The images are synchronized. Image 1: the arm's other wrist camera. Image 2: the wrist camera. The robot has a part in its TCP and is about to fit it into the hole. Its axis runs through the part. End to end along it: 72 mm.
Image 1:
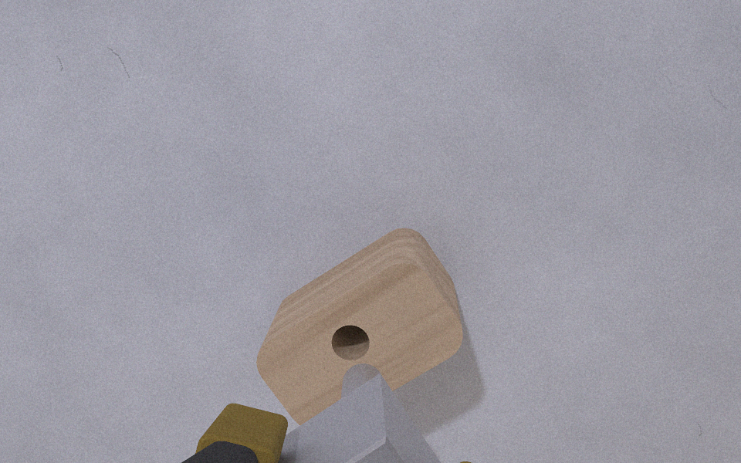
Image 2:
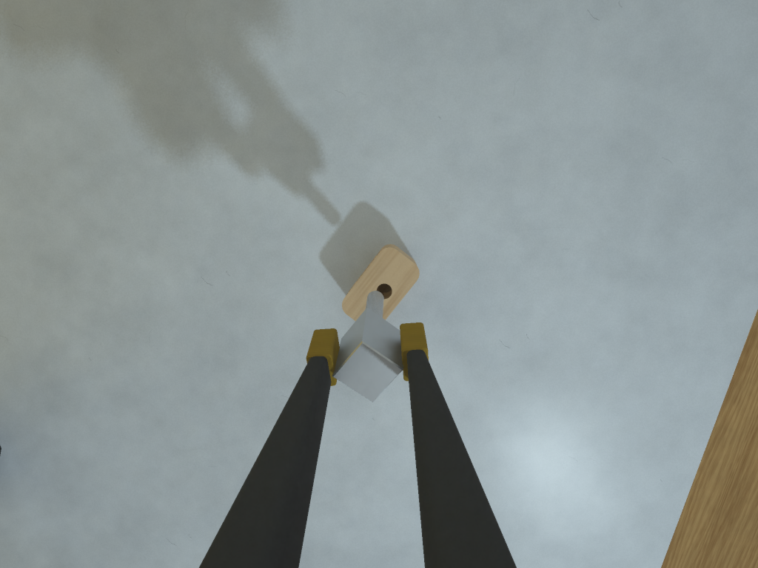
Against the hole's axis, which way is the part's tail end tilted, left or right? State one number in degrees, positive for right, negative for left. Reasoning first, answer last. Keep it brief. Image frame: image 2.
Leading end at (375, 297)
50 mm back along its center line: (370, 343)
If it were straight, that would be at (369, 320)
The difference has a component of 1.0 px right
At about 2.38 px/mm, that's 1.0 / 2.38 = 0.4 mm
Its tail end leans asin(0.4 / 50) = 0° that way
Answer: 0
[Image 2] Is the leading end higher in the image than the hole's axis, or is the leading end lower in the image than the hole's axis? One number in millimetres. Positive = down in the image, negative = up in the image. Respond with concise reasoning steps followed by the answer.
Leading end at (375, 297), hole at (384, 291)
Gap along the axis ≈ 18.6 mm
Pushed straight in, it lands at (377, 291)
Its miss has a component of 0.4 px down in the image
Scale that way ≈ 1.68 px/mm
Offset = 0.4 / 1.68 = 0.2 mm
Answer: 0.2
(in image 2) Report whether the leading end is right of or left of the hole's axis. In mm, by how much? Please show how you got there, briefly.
Leading end at (375, 297), hole at (384, 291)
Gap along the axis ≈ 18.6 mm
Pushed straight in, it lands at (377, 291)
Its miss has a component of 7.1 px left
Scale that way ≈ 1.7 px/mm
Offset = 7.1 / 1.7 = 4.2 mm
Answer: left, 4.2 mm
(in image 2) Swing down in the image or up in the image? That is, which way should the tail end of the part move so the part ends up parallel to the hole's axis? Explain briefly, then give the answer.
Leading end at (375, 297)
50 mm back along its center line: (370, 343)
If it were straight, that would be at (369, 320)
The difference has a component of 23.5 px down in the image
At about 2.3 px/mm, that's 23.5 / 2.3 = 10.2 mm
Its tail end leans asin(10.2 / 50) = 12° that way, so its leading end points up in the image
Answer: up
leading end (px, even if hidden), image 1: (363, 382)
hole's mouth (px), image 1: (350, 342)
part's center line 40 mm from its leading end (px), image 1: (363, 448)
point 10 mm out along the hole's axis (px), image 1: (347, 360)
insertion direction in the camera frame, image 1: [0.05, -0.26, 0.96]
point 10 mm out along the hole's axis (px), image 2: (383, 294)
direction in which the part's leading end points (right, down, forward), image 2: [0.03, -0.36, 0.93]
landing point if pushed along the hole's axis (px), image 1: (367, 347)
